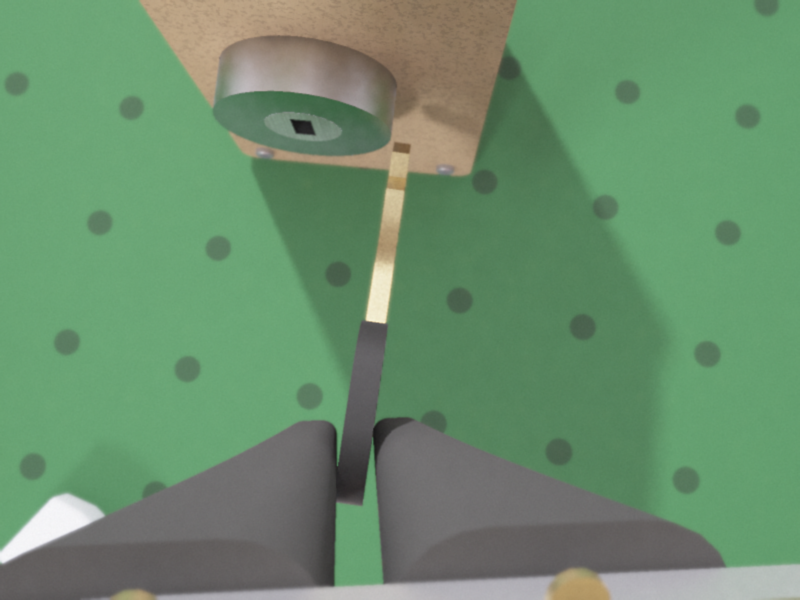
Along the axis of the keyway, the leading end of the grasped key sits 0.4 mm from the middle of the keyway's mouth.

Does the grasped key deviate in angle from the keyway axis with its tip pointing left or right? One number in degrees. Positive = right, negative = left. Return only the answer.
3
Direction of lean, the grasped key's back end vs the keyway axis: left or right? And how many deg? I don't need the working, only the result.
Left, 3 deg
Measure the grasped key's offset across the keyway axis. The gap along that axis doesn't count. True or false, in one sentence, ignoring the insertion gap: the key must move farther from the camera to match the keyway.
False, it must not move farther from the camera.
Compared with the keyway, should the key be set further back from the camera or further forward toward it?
Further forward
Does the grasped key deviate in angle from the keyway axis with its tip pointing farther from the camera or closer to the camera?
Farther
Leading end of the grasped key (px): x=402, y=145
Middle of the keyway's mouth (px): x=303, y=127
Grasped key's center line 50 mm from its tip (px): x=356, y=454
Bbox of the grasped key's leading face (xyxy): [393, 141, 411, 149]
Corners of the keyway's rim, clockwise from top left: x=289, y=118, x=310, y=120, x=316, y=135, x=295, y=133
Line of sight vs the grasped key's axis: 60 deg
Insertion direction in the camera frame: [0.10, -0.99, 0.13]
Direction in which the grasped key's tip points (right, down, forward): [0.13, -0.94, 0.32]
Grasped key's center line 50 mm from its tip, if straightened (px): x=370, y=457
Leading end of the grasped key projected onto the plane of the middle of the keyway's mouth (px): x=402, y=143
